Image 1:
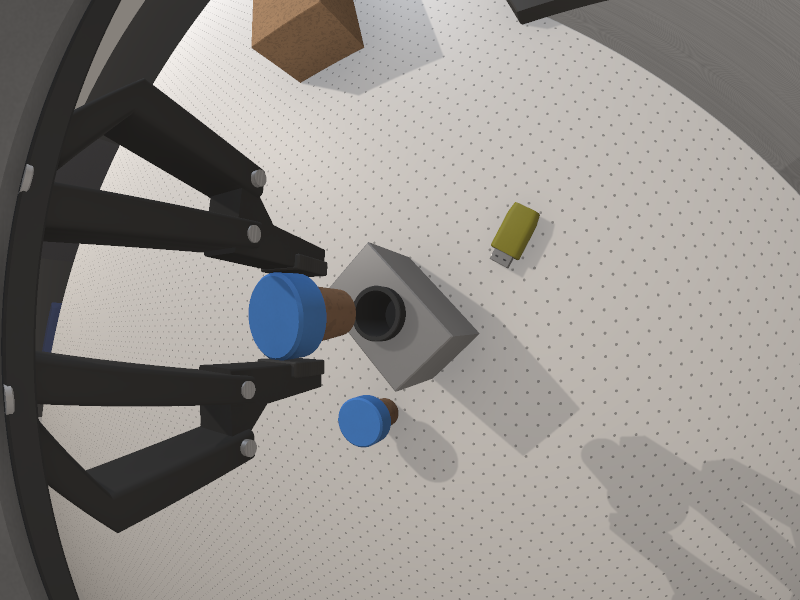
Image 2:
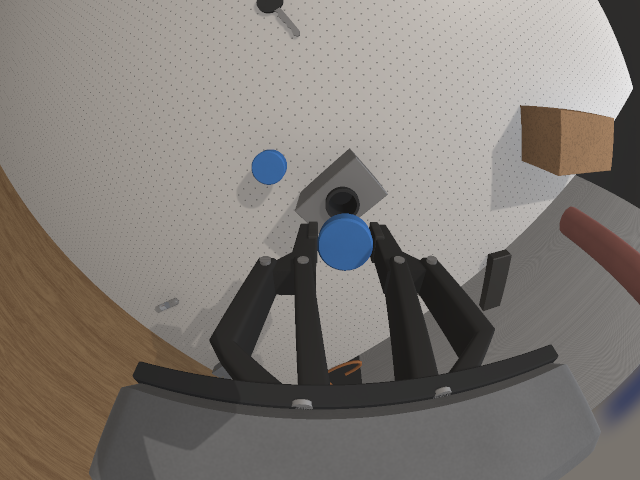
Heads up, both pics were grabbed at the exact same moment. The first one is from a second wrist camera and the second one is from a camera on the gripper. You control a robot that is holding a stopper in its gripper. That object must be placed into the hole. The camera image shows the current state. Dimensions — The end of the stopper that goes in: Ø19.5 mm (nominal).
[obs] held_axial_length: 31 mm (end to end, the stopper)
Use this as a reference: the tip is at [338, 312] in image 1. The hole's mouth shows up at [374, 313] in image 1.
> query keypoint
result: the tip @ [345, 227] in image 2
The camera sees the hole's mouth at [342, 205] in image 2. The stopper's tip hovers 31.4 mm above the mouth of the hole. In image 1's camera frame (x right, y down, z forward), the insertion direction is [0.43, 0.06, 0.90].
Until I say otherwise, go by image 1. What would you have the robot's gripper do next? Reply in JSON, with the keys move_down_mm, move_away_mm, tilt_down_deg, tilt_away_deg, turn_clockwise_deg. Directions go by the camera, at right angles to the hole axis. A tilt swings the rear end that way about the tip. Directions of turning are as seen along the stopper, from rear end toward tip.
{"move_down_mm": -0.3, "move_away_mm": 2.2, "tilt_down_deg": -5, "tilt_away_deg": -8, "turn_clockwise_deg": 0}

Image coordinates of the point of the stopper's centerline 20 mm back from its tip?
[297, 315]

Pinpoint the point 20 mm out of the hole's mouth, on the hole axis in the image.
[350, 312]

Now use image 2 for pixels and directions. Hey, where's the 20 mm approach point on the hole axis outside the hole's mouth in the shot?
[344, 216]

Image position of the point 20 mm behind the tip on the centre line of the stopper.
[345, 238]

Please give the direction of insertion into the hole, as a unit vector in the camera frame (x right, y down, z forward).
[0.02, -0.47, 0.88]

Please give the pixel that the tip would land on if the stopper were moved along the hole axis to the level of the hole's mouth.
[341, 208]

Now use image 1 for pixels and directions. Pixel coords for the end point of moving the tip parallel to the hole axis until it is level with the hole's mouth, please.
[379, 314]

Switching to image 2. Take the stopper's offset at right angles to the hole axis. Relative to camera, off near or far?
Far

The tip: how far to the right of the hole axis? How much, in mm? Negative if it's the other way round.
-1

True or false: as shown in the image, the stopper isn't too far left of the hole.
False
